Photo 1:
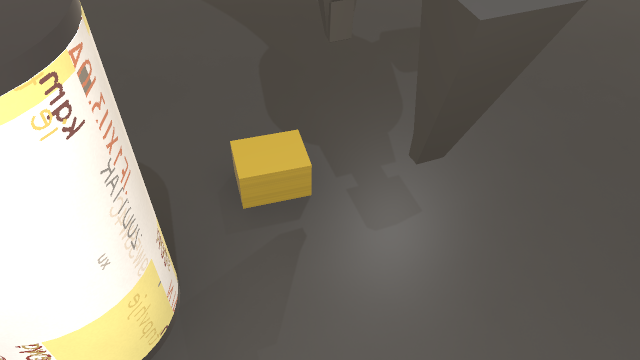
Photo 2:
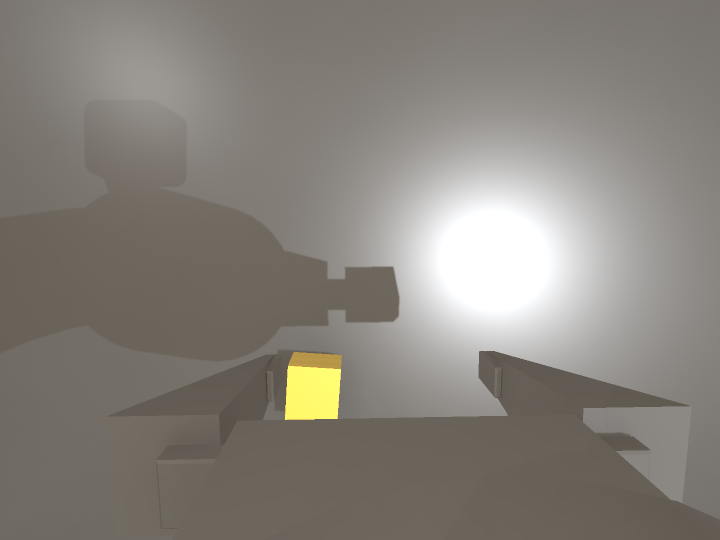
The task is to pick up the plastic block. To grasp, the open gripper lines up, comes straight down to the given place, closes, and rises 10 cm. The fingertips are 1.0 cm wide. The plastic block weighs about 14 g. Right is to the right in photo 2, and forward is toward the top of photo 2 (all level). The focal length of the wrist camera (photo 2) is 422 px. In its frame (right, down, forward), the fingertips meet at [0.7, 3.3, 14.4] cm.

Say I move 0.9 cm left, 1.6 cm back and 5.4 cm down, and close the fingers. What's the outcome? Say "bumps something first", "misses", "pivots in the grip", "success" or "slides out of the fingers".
slides out of the fingers

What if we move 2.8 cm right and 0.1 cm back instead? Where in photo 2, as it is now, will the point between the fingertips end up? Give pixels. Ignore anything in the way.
[461, 366]

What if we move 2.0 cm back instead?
[380, 421]

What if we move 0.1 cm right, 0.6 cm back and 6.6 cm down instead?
[372, 329]

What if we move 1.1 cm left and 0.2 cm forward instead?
[348, 359]

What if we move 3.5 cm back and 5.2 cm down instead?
[372, 397]

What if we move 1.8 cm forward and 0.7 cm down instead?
[379, 308]

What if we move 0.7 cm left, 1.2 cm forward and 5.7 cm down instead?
[358, 299]
